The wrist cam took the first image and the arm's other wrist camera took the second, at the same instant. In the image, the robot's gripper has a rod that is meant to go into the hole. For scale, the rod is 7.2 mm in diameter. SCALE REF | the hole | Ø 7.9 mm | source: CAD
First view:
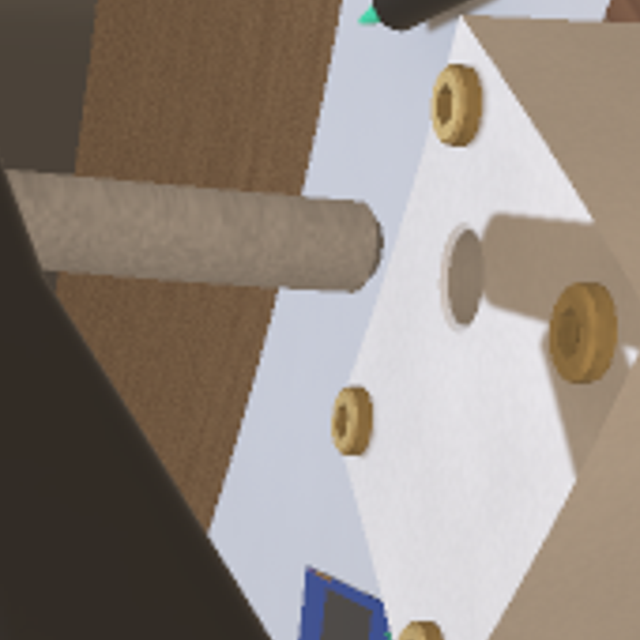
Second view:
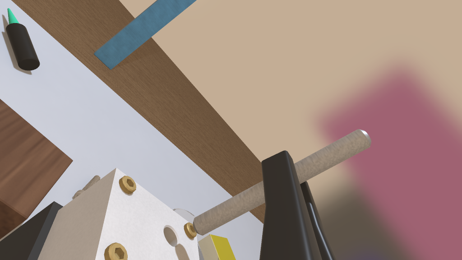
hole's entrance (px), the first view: (460, 277)
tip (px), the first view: (370, 248)
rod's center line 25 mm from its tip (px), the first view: (73, 224)
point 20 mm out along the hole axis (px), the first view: (235, 275)
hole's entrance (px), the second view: (171, 235)
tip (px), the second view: (196, 227)
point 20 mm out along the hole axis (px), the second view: (213, 207)
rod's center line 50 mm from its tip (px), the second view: (315, 164)
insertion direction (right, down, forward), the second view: [-0.81, 0.57, 0.15]
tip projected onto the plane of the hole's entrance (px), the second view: (177, 240)
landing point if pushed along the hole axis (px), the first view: (472, 249)
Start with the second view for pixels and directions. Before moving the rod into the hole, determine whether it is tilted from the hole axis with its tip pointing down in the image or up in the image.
up
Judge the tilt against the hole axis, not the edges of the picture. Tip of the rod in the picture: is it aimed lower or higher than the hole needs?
higher
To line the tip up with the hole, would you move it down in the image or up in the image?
up
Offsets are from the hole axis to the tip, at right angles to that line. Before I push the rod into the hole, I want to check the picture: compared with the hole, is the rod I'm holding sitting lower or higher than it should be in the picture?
lower
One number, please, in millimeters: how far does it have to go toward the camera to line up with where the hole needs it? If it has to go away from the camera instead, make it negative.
+2.0 mm
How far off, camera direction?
2.0 mm too far from the camera.
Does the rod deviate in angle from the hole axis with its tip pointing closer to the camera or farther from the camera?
closer
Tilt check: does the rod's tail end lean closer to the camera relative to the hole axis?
no
